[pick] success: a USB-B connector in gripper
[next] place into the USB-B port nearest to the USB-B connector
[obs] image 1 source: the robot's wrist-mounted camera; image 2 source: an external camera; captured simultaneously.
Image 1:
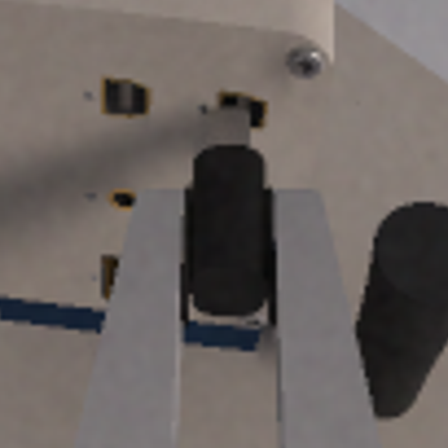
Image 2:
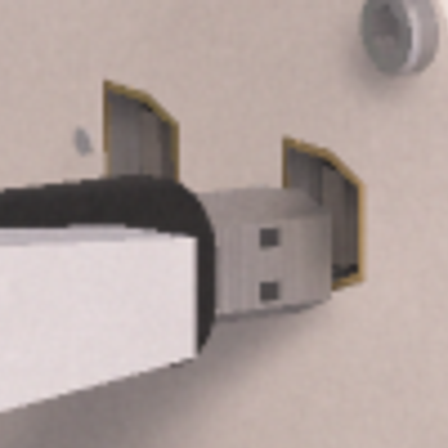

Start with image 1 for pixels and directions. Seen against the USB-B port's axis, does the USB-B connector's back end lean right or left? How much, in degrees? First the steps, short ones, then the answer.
Tip at (229, 123)
30 mm back along its center line: (228, 249)
If it were straight, that would be at (213, 260)
The difference has a component of 14.0 px right
At about 6.35 px/mm, that's 14.0 / 6.35 = 2.2 mm
Its back end leans asin(2.2 / 30) = 4° that way, so its tip points left
So: 4 deg right
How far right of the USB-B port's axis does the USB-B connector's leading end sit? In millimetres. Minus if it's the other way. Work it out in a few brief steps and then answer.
Tip at (229, 123), USB-B port at (241, 112)
Gap along the axis ≈ 0.7 mm
Pushed straight in, it lands at (229, 120)
Its miss has a component of 10.9 px left
Scale that way ≈ 5.64 px/mm
Offset = 10.9 / 5.64 = 1.9 mm
So: -1.9
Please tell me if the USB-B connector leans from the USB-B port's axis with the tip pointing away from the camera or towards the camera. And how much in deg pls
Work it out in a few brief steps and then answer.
Tip at (229, 123)
30 mm back along its center line: (228, 249)
If it were straight, that would be at (213, 260)
The difference has a component of 10.8 px towards the camera
At about 3.72 px/mm, that's 10.8 / 3.72 = 2.9 mm
Its back end leans asin(2.9 / 30) = 6° that way, so its tip points away from the camera
So: 6 deg away
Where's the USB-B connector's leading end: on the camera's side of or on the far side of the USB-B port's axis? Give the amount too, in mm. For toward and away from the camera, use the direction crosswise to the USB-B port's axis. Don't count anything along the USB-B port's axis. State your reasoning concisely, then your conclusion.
Image 1: tip at (229, 123), USB-B port at (241, 112)
Image 2: tip at (298, 250), USB-B port at (323, 218)
Let g be the gap along the axis, d the offset away from image 1's camera, and s the offset to the right in image 1
s ≈ -1.9 mm
In image 1 it looks 2.1 mm out along the axis: 0.72 g + 0.7 d + 0.01 s = 2.1
In image 2 it looks 1.7 mm across the axis (down is positive): 0.95 d + 0.31 s = 1.7
Solving: g = 0.6 mm, d = 2.4 mm
So: 2.4 mm to the far side
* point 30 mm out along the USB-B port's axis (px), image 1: (227, 249)
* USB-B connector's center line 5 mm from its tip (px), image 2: (241, 258)
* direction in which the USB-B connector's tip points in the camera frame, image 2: [0.80, -0.18, 0.58]
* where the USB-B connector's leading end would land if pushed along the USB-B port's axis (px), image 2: (306, 248)
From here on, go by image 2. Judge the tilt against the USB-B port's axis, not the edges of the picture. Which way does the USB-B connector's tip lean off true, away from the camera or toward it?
Away
